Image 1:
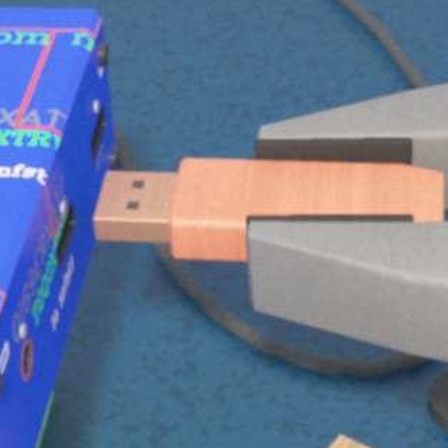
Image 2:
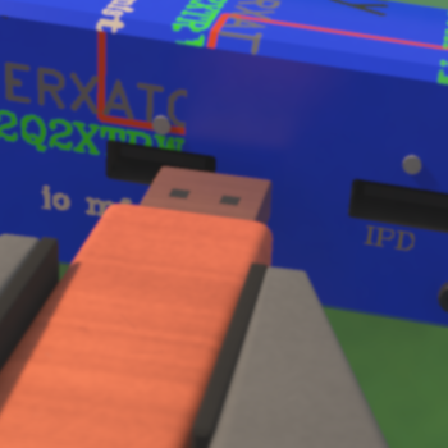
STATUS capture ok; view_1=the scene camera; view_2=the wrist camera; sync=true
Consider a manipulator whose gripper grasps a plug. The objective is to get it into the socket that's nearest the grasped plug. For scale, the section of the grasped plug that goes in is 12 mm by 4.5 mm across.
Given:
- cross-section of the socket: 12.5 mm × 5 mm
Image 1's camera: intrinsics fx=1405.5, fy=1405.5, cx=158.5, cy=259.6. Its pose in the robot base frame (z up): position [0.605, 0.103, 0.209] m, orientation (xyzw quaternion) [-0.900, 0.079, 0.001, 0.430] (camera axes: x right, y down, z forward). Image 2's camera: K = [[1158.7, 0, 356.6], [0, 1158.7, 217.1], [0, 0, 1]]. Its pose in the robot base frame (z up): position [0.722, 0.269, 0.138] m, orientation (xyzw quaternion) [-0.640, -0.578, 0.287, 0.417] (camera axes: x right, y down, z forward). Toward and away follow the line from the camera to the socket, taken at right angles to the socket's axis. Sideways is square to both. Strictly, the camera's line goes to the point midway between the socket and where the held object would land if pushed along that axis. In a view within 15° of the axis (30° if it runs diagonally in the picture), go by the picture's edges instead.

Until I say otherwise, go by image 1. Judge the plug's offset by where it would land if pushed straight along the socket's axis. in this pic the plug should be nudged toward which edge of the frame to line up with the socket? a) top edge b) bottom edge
b
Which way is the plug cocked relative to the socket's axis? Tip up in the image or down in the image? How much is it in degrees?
0 deg
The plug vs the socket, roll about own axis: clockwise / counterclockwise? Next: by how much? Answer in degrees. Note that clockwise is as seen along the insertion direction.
counterclockwise, 2 deg
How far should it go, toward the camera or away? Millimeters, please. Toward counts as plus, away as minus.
+5.4 mm
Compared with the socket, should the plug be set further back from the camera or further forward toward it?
Further forward
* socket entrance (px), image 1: x=66, y=235
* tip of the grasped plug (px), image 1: x=100, y=205
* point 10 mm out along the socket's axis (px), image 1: x=130, y=237
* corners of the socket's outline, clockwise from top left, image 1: x=72, y=197, x=75, y=223, x=59, y=273, x=56, y=248
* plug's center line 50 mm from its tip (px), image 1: x=427, y=216
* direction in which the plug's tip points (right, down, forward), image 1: [-0.99, -0.04, 0.16]
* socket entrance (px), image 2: x=160, y=167
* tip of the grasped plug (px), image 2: x=216, y=191
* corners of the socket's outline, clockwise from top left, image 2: x=106, y=138, x=216, y=156, x=214, y=195, x=105, y=178
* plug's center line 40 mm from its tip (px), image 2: x=101, y=425
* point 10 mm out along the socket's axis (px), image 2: x=134, y=209
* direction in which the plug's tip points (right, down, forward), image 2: [0.12, -0.47, 0.87]
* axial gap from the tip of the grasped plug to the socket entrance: 4.1 mm
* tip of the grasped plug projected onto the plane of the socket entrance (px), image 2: x=224, y=174
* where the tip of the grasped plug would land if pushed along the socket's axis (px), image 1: x=75, y=204
